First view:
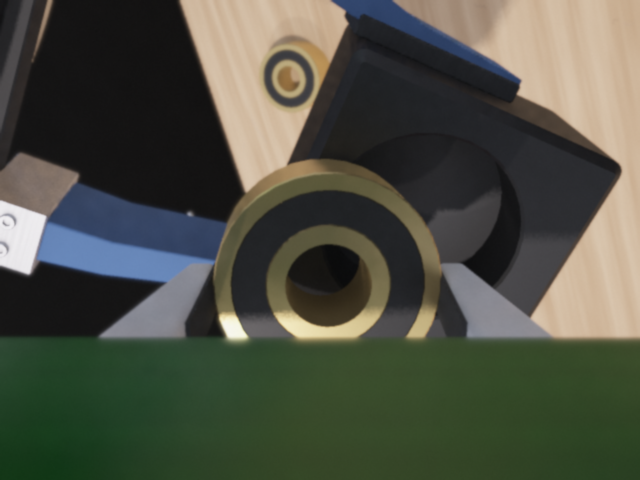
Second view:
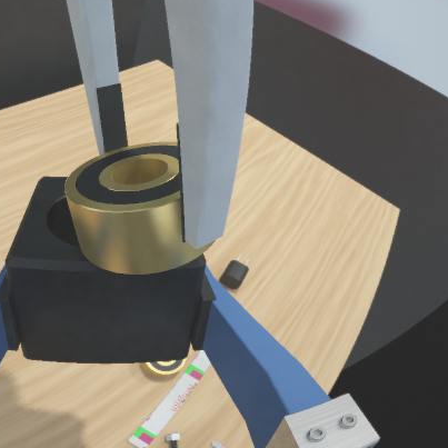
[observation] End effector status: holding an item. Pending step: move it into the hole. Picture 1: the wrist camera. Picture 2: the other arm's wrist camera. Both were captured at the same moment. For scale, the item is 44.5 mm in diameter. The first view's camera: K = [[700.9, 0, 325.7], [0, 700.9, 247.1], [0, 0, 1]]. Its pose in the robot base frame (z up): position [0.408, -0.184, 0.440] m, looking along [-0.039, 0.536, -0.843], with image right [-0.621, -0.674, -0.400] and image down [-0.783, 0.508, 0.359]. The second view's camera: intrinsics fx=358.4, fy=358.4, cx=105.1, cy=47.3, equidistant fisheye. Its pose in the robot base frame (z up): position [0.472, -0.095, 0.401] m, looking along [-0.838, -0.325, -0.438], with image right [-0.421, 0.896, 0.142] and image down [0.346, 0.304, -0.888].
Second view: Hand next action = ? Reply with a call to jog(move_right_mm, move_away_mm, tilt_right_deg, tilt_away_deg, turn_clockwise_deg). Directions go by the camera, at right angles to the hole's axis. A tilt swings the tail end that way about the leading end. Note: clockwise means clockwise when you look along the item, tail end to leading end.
jog(-13.8, 18.5, 11, 1, 0)
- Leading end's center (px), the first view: (322,259)
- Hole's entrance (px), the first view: (422,232)
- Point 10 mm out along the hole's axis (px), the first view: (427,251)
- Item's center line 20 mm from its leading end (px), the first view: (328,285)
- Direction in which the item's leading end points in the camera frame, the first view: [-0.07, -0.24, 0.97]
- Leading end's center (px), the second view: (149,227)
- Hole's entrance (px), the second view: (109,214)
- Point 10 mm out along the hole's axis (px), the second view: (109,190)
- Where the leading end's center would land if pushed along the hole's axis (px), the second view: (148,243)
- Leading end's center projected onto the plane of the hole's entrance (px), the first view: (322,247)

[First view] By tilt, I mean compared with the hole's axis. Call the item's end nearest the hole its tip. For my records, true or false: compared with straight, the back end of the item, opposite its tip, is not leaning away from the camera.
True
